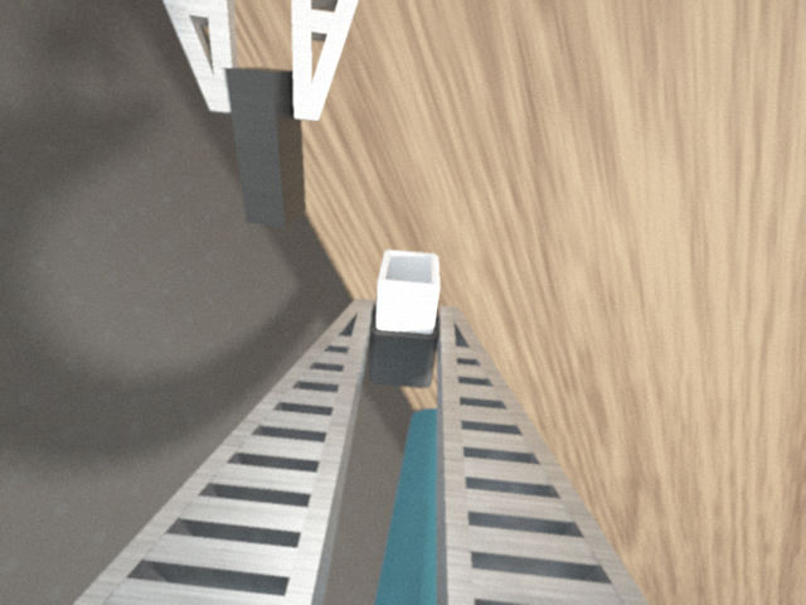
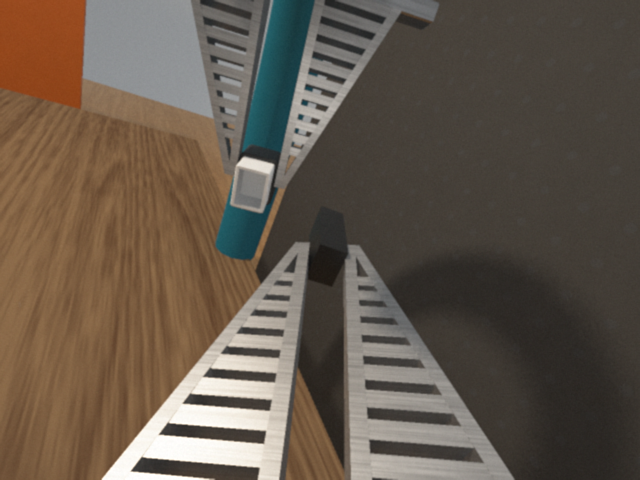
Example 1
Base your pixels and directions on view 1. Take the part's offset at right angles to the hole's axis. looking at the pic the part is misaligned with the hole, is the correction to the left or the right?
to the right
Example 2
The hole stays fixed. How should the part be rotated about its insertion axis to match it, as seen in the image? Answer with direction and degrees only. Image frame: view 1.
counterclockwise 5 degrees
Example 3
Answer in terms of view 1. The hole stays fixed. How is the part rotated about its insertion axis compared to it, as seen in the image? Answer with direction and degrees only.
clockwise 5 degrees
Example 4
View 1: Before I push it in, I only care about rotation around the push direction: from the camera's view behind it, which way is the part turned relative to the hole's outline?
Clockwise
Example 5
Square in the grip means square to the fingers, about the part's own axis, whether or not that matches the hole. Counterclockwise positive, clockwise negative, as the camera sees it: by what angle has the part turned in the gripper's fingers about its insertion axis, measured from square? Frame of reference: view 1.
-19°
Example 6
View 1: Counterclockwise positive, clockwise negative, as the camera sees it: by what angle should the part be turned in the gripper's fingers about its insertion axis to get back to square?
19°
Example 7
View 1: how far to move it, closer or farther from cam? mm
closer, 7.6 mm
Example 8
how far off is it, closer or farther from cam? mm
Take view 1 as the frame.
farther, 7.6 mm
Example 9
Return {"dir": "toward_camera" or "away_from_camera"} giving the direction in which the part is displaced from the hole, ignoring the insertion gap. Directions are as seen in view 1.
{"dir": "away_from_camera"}
